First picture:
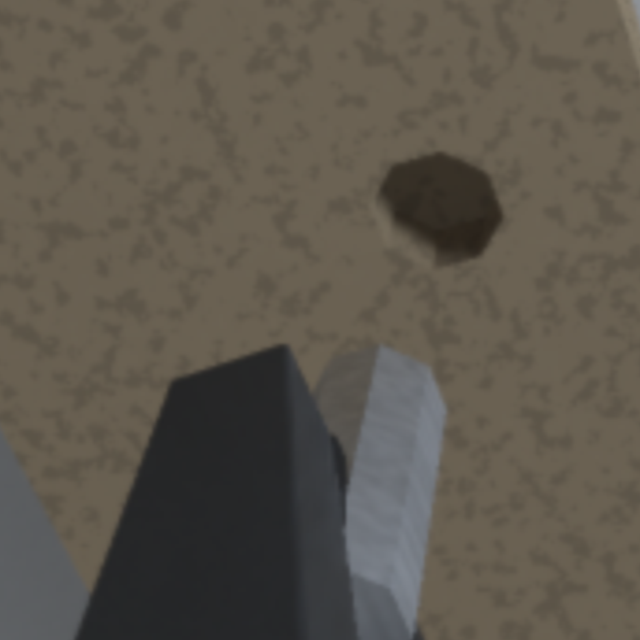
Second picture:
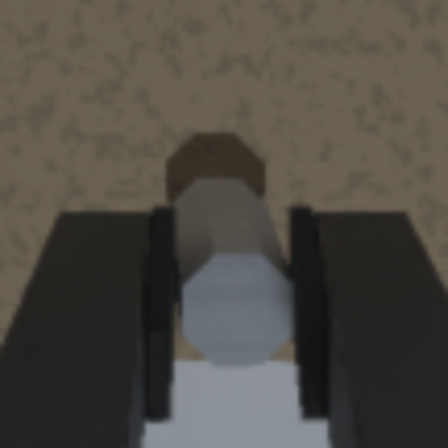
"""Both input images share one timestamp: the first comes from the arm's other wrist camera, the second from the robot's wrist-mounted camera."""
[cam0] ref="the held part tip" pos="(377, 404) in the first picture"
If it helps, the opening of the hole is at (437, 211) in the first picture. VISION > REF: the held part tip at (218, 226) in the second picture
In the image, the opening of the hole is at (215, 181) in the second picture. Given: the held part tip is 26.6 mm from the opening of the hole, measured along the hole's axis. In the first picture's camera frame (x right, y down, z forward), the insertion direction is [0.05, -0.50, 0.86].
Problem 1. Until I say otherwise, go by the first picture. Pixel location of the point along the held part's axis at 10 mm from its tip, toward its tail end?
(360, 486)
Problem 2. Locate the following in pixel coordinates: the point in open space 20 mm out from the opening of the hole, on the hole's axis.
(420, 344)
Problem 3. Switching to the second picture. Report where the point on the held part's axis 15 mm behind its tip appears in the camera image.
(230, 274)
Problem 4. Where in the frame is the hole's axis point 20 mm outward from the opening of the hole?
(216, 234)
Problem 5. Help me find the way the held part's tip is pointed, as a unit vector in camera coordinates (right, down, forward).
[-0.05, -0.11, 0.99]
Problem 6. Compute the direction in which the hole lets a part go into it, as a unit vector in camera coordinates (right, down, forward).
[0.00, -0.11, 0.99]
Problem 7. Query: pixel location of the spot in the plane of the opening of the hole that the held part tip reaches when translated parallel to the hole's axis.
(217, 155)
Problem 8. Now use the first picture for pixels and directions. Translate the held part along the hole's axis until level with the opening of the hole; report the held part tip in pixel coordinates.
(405, 218)
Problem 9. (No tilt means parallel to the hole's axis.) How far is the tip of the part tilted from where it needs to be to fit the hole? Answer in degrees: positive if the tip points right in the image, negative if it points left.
+2°
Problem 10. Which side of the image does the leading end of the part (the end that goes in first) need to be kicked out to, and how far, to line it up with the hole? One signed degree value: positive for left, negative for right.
2°
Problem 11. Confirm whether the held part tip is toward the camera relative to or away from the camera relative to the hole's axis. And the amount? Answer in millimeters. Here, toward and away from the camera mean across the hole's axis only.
0.9 mm away
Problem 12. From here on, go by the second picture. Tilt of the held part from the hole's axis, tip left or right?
left
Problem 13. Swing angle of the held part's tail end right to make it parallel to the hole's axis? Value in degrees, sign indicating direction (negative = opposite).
-3
